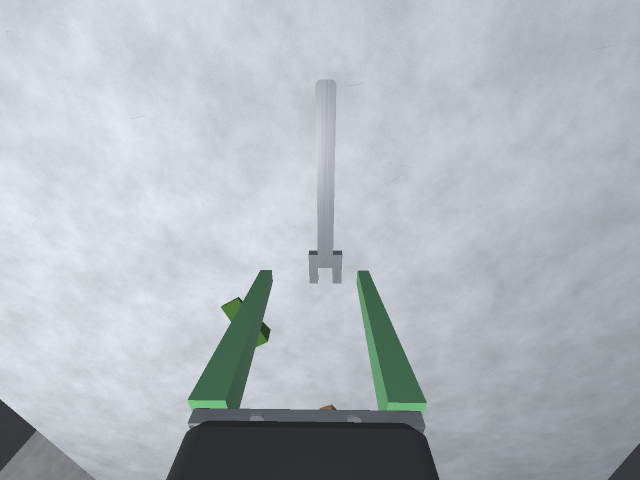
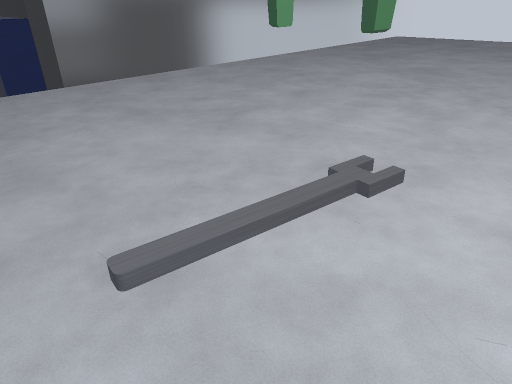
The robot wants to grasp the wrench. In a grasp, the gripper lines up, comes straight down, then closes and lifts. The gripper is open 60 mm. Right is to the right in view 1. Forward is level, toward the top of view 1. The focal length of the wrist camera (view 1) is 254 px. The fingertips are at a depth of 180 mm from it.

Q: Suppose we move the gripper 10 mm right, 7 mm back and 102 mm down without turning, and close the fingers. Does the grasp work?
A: Yes
